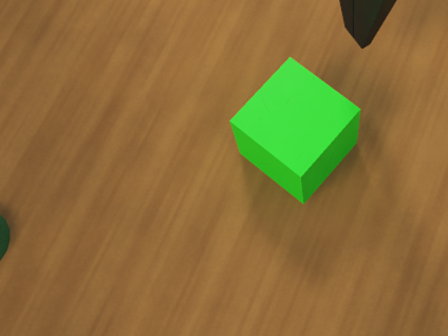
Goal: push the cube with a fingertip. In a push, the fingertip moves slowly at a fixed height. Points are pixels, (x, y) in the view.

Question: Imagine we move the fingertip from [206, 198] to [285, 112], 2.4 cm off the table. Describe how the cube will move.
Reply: It slides, and turns clockwise by about 25° (seen from above).
